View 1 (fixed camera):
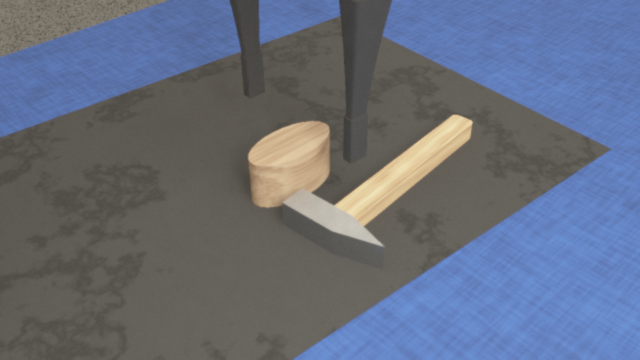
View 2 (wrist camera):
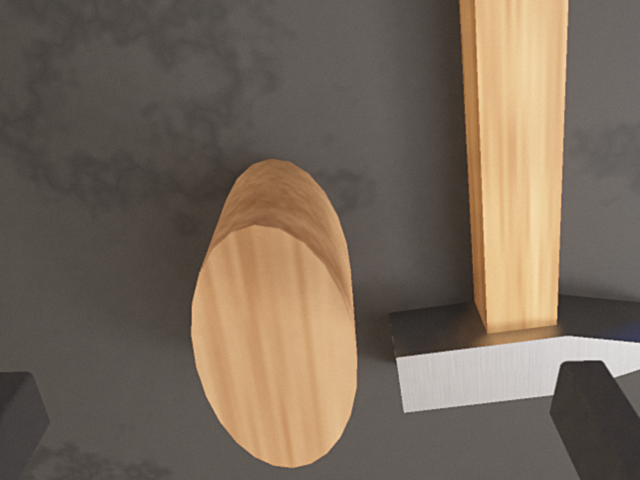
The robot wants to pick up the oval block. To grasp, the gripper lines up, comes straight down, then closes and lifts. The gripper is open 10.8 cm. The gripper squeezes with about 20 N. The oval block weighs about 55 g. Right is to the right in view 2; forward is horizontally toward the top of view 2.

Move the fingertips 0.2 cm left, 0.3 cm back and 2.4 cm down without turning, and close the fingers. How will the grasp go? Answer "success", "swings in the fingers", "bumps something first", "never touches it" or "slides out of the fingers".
success
